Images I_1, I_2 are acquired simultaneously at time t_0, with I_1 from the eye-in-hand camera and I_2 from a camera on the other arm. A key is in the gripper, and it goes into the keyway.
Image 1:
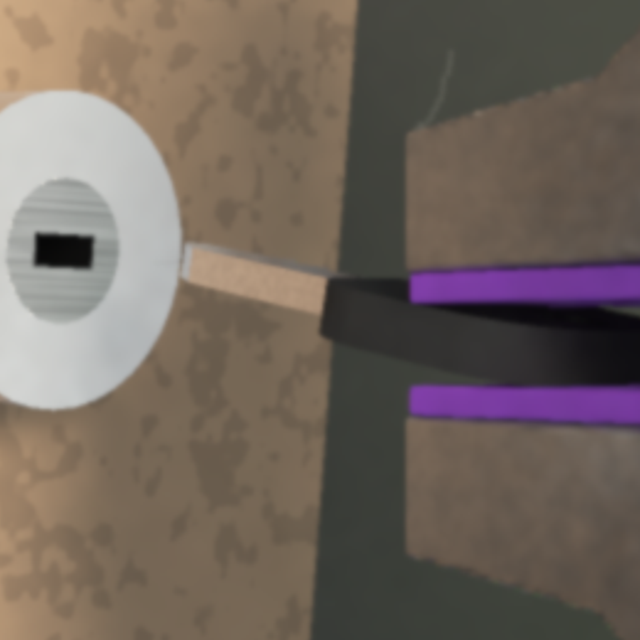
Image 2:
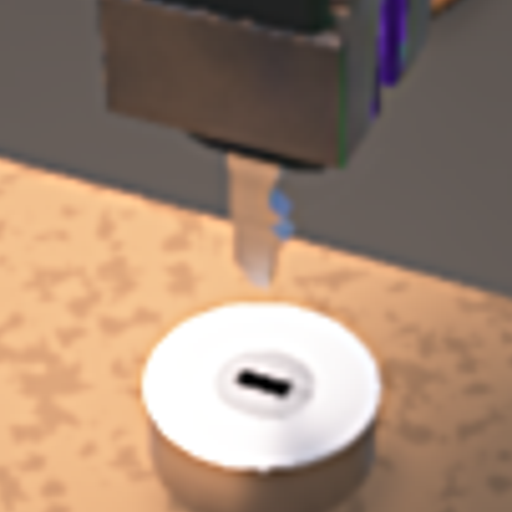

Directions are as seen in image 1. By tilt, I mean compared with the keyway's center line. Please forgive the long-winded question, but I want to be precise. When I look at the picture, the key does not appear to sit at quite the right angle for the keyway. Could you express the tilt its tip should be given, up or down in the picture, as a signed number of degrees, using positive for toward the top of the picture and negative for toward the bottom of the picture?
-6°
